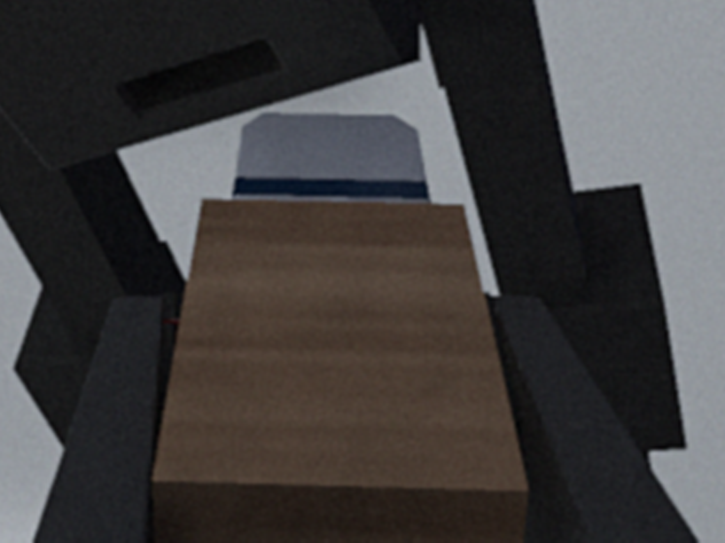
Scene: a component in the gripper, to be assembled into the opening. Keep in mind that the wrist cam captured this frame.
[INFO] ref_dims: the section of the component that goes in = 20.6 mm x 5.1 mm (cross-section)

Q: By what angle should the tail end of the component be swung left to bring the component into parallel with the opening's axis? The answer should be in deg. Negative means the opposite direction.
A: 1

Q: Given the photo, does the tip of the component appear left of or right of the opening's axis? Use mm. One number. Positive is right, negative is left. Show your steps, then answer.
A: Tip at [328, 128], opening at [200, 80]
Gap along the axis ≈ 9.0 mm
Pushed straight in, it lands at [332, 78]
Its miss has a component of 130.1 px right
Scale that way ≈ 7.88 px/mm
Offset = 130.1 / 7.88 = 16.5 mm
Final answer: 16.5

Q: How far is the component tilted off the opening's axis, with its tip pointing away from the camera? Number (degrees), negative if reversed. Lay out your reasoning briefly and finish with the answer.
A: If it were straight, the component would be seen about 45° from end-on
It's seen about 28° from end-on
Its tail end leans 45 - 28 = 17° closer to the camera, so its tip points farther from the camera
Final answer: 17

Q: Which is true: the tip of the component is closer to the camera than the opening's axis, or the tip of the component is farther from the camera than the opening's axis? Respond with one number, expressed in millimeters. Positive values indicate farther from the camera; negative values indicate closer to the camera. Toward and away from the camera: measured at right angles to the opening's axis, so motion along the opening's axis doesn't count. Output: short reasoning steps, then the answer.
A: Tip at [328, 128], opening at [200, 80]
Gap along the axis ≈ 9.0 mm
Pushed straight in, it lands at [332, 78]
Its miss has a component of 20.5 px closer to the camera
Scale that way ≈ 5.8 px/mm
Offset = 20.5 / 5.8 = 3.5 mm
Final answer: -3.5

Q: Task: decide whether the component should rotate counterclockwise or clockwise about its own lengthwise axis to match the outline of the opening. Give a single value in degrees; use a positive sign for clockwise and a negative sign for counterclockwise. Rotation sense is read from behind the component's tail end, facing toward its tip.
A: -25

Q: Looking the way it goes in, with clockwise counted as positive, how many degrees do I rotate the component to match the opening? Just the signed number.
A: -25
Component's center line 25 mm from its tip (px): [331, 245]
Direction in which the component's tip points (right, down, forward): [0.03, -0.36, 0.93]
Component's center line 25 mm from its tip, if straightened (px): [315, 299]
